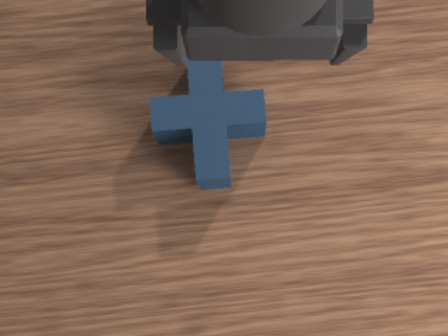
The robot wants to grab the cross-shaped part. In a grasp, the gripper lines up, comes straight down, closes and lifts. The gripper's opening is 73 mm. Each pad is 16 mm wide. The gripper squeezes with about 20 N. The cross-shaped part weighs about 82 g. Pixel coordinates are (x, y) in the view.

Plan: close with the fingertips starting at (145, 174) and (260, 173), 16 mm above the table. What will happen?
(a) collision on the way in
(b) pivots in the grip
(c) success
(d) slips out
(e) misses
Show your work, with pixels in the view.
Way in: clear.
The fingers overlap it by 17 mm from their tips.
Width at the pads: 20 mm
Once gripped, the pads press on it head-on.
Weight: about 82 g
Center of mass: (209, 117), 38 mm horizontally from the middle of where it's gripped
The pads can hold that.
Answer: c
